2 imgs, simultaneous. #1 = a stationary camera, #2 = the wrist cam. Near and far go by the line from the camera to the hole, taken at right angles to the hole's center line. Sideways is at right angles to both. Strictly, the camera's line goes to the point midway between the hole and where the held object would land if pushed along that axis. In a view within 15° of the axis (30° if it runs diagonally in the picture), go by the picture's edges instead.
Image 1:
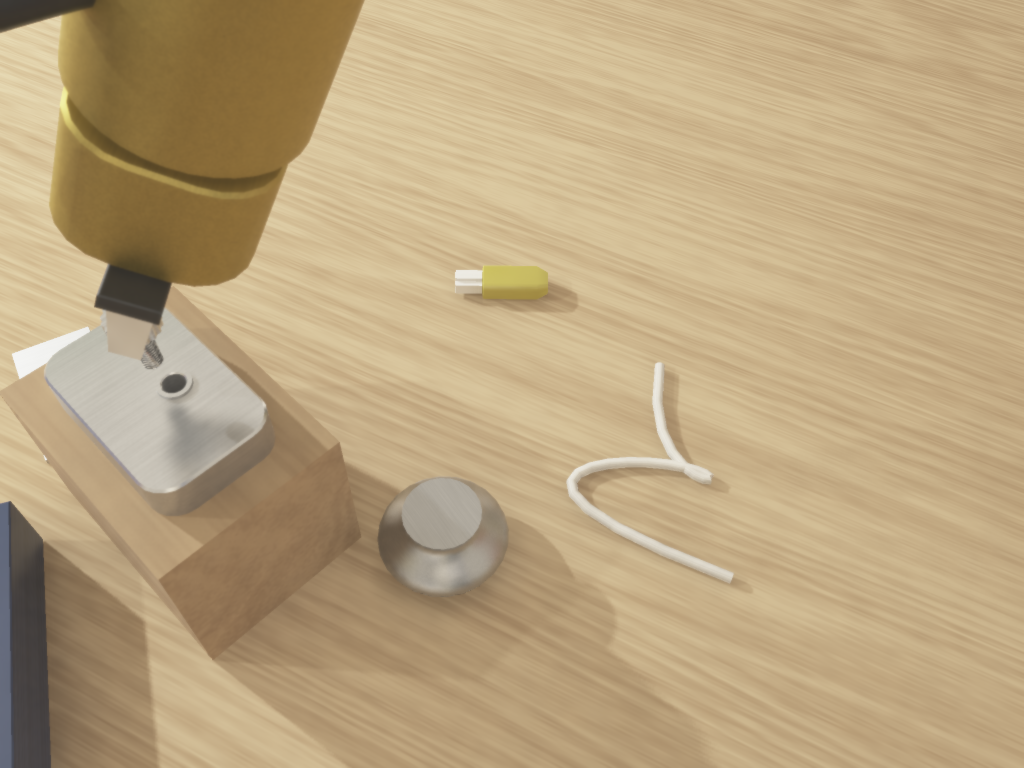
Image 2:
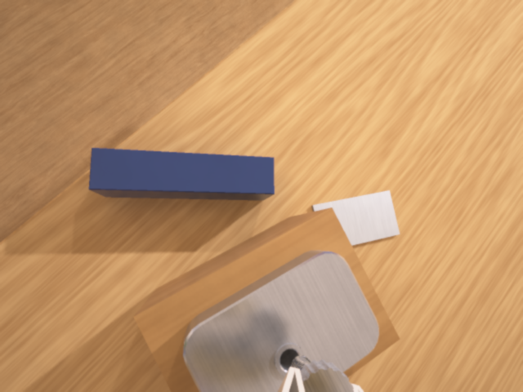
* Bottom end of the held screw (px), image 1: (153, 361)
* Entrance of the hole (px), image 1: (173, 382)
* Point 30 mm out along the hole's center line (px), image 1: (151, 332)
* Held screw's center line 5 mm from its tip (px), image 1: (149, 353)
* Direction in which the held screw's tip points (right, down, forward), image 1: [-0.03, 0.55, 0.83]
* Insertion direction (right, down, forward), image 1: [-0.03, 0.59, 0.81]
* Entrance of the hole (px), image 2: (290, 360)
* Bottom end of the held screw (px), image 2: (300, 365)
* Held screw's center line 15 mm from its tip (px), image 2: (312, 382)
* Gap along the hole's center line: 14.9 mm
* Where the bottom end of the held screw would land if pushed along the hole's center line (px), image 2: (289, 351)
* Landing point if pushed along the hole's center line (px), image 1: (164, 385)
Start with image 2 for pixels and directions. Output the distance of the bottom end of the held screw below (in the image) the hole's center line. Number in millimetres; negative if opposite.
-3.5
